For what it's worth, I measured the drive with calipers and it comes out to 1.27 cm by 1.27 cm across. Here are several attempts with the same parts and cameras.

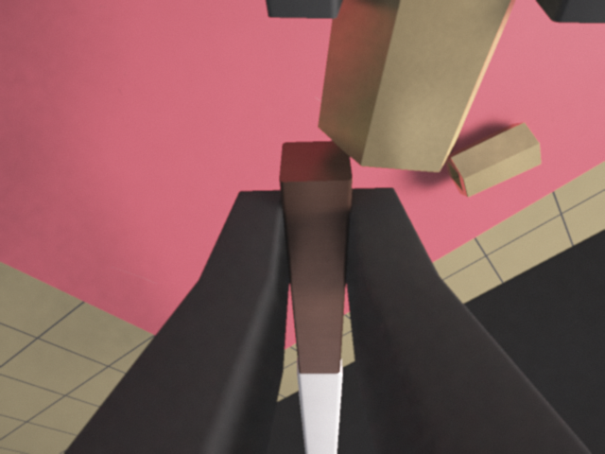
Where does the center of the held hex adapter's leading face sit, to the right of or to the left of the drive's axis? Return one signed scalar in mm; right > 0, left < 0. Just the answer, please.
12.9
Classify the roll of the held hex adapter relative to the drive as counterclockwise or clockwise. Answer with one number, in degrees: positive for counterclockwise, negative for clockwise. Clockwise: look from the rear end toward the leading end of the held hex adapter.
1.4
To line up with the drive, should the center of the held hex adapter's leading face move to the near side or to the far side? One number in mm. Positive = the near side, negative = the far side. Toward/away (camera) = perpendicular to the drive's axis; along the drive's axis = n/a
6.2
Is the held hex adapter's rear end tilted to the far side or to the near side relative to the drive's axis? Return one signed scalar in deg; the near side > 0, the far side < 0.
-1.1
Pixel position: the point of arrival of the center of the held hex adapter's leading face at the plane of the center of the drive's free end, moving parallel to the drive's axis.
[386, 143]
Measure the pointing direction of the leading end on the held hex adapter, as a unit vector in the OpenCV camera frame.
[-0.09, 0.72, 0.69]
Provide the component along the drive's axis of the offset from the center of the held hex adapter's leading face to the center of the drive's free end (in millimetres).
2.0 mm

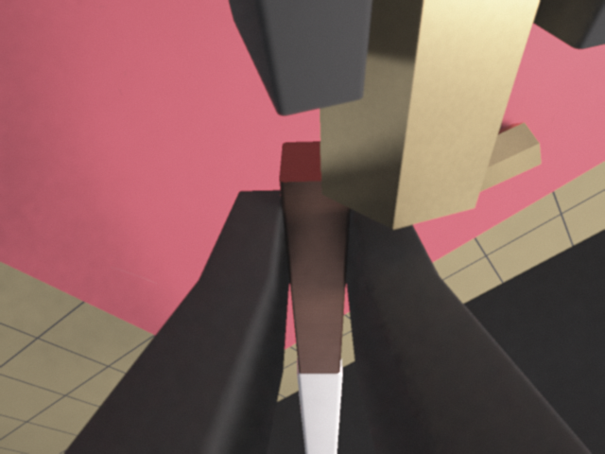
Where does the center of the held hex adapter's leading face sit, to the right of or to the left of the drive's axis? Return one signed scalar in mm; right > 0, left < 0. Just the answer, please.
14.2
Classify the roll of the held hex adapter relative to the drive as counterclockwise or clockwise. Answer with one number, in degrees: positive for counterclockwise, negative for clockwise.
18.1
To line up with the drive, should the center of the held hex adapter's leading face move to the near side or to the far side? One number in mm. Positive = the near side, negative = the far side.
-5.3
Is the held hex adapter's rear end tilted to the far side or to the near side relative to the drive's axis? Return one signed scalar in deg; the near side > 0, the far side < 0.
-2.4
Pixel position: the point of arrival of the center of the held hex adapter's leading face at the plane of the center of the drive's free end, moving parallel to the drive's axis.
[396, 181]
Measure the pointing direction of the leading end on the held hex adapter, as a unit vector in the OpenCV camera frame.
[0.06, 0.75, 0.66]
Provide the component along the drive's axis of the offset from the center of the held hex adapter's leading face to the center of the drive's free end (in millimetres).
0.7 mm

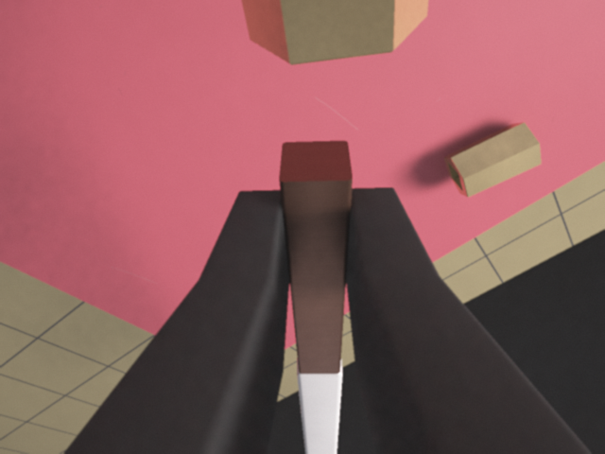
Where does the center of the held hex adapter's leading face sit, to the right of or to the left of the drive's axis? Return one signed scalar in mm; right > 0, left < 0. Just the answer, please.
3.5
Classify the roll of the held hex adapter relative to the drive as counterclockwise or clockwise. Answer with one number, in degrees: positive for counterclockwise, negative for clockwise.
0.0
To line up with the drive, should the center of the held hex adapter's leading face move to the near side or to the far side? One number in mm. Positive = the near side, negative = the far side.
3.2
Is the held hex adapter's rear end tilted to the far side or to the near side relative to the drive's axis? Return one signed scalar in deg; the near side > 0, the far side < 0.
0.4
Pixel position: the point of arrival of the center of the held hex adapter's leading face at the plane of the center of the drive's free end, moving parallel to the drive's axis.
[334, 149]
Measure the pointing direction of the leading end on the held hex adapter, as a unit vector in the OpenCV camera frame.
[0.13, 0.71, 0.69]
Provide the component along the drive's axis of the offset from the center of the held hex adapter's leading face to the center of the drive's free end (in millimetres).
20.8 mm

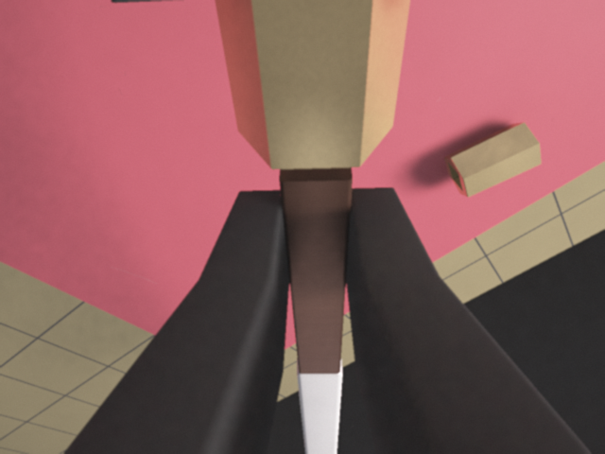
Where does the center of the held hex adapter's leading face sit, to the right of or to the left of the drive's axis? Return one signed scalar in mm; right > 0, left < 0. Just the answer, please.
0.0
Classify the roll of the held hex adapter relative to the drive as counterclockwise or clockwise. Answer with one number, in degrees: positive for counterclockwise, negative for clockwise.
0.0
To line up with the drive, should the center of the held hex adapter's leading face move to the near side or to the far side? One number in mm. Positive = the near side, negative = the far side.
0.0
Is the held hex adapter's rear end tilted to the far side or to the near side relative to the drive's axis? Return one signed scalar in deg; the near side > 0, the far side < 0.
0.0
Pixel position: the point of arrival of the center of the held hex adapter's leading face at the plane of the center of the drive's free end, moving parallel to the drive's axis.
[315, 159]
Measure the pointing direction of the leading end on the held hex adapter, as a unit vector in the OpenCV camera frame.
[0.04, 0.72, 0.70]
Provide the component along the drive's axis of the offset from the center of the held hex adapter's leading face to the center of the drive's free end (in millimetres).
6.0 mm

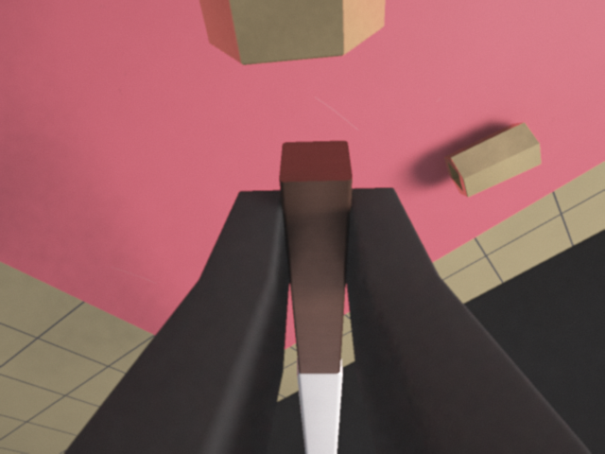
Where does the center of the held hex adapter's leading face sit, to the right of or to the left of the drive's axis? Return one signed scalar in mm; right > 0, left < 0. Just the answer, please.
-2.6
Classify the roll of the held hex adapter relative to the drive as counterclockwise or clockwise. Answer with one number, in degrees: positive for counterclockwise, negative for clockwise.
0.0
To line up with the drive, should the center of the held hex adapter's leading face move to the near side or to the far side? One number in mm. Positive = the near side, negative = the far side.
2.9
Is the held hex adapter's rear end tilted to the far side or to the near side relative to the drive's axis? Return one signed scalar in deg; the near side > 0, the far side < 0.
-3.4
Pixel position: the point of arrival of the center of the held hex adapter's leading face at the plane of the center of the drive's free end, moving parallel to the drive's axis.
[301, 151]
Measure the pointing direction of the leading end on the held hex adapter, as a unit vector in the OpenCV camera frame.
[0.09, 0.75, 0.65]
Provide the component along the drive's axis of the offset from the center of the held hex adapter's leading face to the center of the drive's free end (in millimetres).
20.2 mm

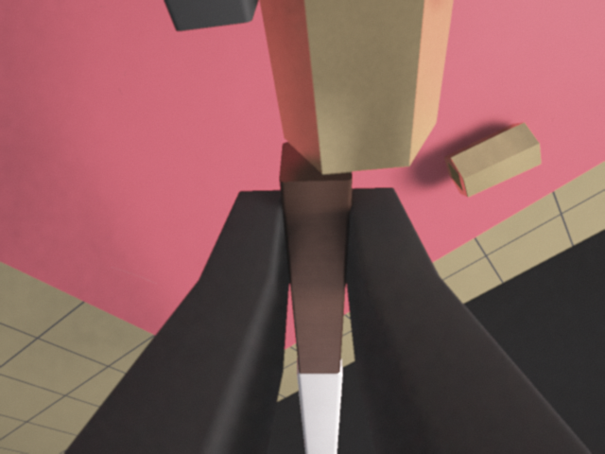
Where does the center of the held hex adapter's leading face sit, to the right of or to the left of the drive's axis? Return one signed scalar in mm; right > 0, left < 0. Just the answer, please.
7.6
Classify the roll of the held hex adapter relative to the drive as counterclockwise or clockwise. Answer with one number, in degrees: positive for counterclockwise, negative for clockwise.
0.0
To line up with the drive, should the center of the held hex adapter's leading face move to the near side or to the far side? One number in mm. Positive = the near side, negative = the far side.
1.8
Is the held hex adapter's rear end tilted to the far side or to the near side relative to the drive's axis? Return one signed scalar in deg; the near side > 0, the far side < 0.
1.3
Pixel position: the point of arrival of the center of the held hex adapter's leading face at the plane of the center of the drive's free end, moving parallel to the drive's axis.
[357, 154]
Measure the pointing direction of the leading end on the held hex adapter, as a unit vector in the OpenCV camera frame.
[0.12, 0.70, 0.70]
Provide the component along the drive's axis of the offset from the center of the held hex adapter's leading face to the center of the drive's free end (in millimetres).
4.7 mm

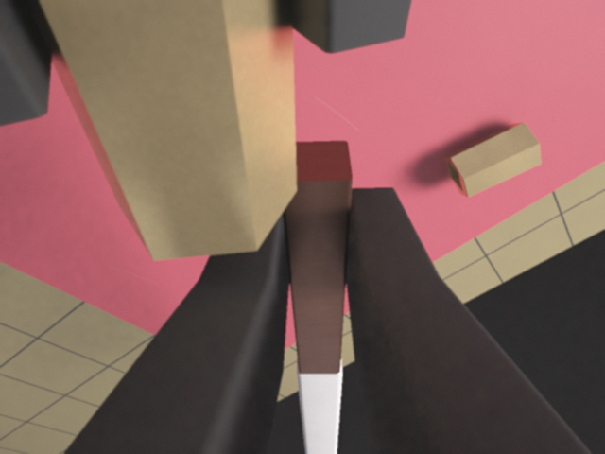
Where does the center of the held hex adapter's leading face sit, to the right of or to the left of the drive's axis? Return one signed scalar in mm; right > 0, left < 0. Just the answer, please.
-18.0
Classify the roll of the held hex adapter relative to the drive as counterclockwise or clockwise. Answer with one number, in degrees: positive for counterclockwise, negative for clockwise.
8.1
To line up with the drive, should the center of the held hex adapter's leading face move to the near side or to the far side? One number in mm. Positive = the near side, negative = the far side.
-11.6
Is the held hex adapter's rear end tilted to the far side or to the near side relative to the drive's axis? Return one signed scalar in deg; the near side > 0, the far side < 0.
1.1
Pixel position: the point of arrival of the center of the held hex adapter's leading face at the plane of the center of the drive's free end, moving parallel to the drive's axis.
[214, 214]
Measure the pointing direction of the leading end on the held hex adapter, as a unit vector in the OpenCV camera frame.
[0.01, 0.71, 0.71]
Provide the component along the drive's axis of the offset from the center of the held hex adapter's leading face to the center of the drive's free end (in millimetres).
2.9 mm

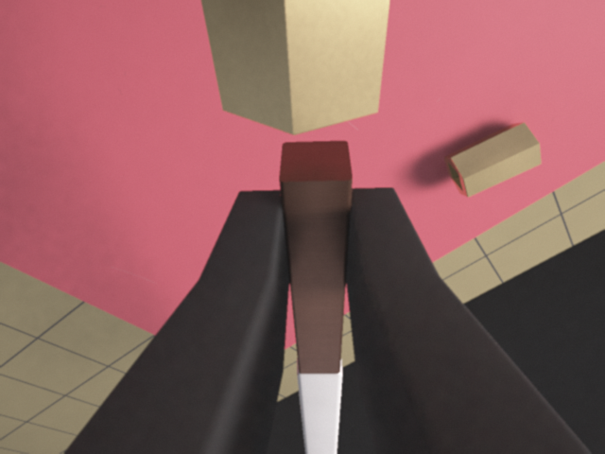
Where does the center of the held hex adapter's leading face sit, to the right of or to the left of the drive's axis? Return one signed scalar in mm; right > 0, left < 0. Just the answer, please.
-1.7
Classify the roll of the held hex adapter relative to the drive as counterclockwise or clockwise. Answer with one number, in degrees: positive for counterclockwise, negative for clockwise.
25.0
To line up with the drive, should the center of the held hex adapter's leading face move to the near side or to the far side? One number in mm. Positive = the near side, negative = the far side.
0.1
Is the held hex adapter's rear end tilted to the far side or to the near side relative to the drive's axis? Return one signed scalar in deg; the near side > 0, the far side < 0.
0.0
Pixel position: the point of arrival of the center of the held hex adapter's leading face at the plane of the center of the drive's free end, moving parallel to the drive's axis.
[305, 159]
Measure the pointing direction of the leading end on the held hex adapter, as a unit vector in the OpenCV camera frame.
[0.04, 0.72, 0.70]
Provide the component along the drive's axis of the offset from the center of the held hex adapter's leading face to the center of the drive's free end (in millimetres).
12.6 mm
